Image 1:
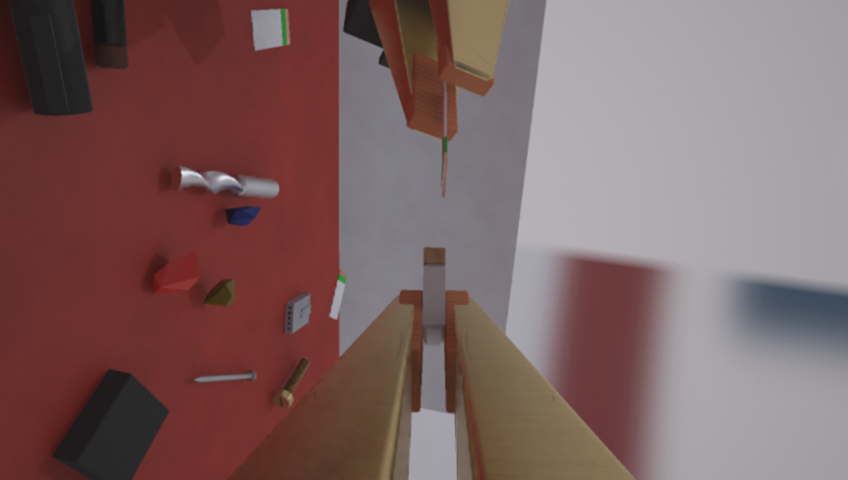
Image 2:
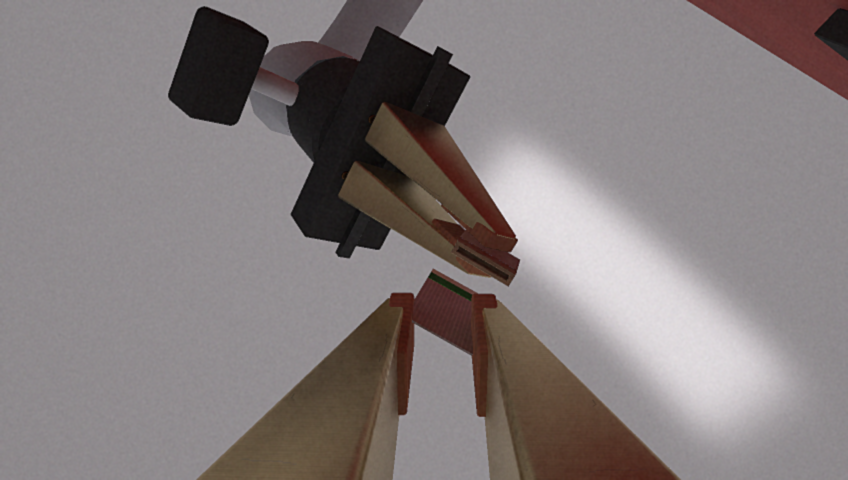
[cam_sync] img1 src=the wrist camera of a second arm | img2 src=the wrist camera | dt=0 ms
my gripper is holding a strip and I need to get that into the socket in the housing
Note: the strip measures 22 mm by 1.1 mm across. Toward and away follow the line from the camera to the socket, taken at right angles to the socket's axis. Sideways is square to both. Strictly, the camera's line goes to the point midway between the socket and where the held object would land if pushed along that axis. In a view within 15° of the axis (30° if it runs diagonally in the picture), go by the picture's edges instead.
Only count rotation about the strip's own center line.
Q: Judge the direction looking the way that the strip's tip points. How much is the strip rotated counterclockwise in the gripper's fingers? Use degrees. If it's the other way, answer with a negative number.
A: -27
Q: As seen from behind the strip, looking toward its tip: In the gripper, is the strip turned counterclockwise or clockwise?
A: Clockwise
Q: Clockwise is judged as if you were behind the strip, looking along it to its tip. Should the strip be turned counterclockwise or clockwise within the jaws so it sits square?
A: Counterclockwise
